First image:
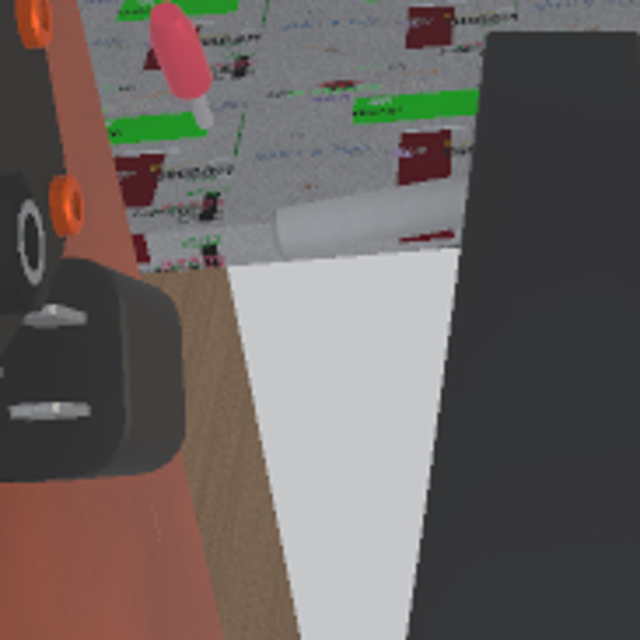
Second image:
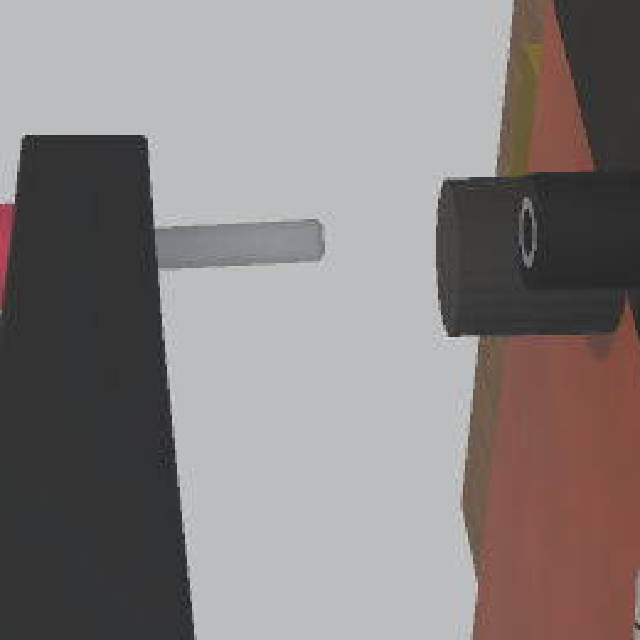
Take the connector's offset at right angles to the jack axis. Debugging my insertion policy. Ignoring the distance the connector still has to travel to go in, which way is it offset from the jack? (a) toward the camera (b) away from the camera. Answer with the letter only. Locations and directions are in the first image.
a
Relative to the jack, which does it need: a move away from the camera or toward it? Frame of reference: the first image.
away
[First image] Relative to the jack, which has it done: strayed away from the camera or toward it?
toward
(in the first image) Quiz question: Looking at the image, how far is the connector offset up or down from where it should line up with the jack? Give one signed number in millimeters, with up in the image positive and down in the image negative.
-1 mm
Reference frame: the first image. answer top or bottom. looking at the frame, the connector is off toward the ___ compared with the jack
bottom
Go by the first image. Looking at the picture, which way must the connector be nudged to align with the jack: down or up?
Up
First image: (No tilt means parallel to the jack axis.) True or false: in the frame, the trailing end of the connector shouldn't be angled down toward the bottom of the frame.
False
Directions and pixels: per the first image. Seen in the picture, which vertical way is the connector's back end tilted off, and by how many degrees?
Up, 6°
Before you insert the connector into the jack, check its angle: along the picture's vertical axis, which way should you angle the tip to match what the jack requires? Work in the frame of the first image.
Up
